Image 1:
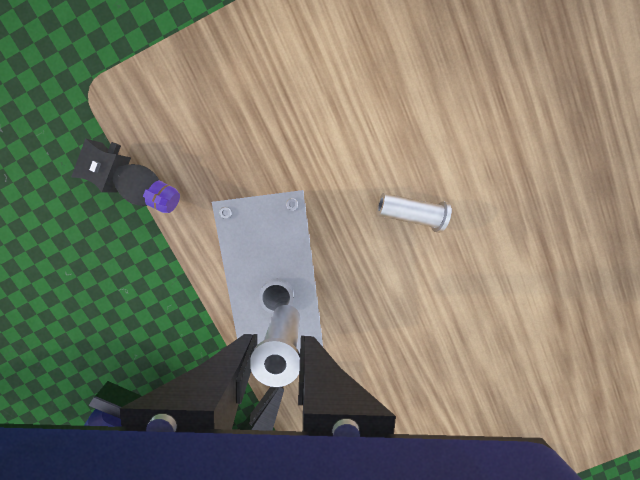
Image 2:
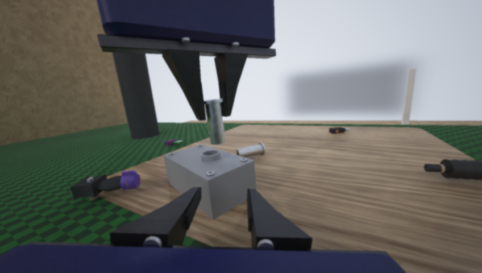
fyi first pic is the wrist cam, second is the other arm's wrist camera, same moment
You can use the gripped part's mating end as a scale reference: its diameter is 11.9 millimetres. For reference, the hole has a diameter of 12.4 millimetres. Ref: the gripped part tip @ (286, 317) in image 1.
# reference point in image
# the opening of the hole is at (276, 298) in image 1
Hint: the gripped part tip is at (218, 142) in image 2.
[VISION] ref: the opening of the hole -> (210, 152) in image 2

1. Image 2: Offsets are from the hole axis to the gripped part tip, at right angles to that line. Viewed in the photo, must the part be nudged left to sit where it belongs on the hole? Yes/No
Yes
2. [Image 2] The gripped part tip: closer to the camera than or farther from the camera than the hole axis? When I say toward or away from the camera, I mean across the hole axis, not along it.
closer
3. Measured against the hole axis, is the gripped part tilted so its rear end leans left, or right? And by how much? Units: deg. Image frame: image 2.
left, 1°
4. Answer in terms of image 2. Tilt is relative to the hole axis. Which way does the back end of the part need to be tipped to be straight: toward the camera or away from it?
The back end needs to be tipped away from the camera.
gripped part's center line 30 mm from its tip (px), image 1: (276, 358)
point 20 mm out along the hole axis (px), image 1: (270, 316)
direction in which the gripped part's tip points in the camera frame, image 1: [0.02, -0.21, 0.98]
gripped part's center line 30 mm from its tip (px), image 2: (212, 103)
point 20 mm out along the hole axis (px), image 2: (207, 128)
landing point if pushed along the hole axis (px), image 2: (219, 152)
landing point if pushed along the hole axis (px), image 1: (287, 309)
